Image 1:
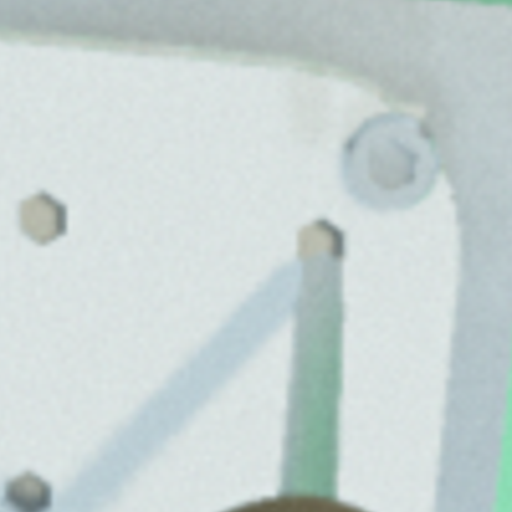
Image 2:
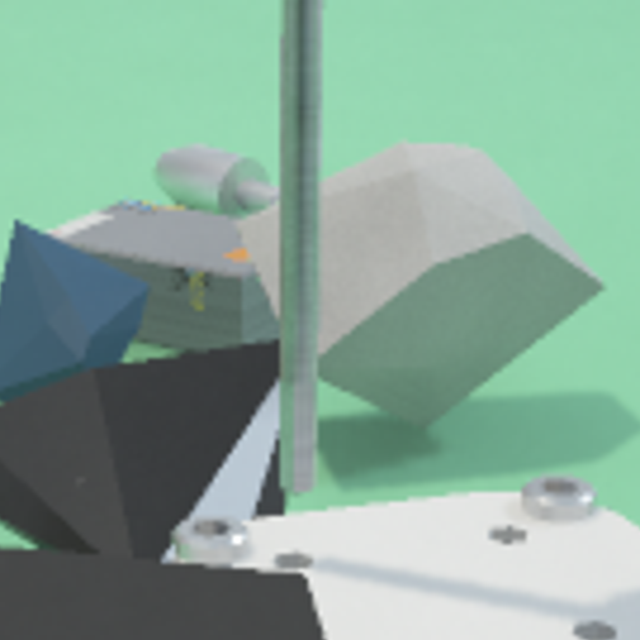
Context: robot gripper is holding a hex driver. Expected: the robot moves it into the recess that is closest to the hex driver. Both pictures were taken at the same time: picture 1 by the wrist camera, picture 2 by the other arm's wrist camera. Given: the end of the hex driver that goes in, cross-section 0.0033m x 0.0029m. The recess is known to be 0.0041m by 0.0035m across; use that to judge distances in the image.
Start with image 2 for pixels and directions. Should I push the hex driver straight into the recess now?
Yes. It's lined up and straight, so slide it straight in.
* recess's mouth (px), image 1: (321, 245)
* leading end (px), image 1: (322, 273)
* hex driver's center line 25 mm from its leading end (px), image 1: (316, 363)
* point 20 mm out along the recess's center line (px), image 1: (316, 310)
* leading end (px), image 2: (297, 487)
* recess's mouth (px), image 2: (292, 561)
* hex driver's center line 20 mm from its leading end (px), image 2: (299, 261)
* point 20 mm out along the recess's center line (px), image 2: (294, 344)
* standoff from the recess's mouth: 0.69 cm
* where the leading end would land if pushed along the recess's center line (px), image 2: (297, 559)
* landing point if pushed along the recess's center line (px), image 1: (323, 251)
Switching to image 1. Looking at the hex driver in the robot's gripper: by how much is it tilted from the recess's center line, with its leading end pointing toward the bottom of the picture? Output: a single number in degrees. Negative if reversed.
0
